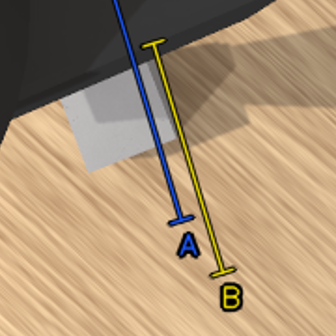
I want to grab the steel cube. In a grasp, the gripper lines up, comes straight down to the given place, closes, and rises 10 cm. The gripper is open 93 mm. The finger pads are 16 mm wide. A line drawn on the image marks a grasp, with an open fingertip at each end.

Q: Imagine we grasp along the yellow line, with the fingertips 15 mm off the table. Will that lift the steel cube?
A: No.
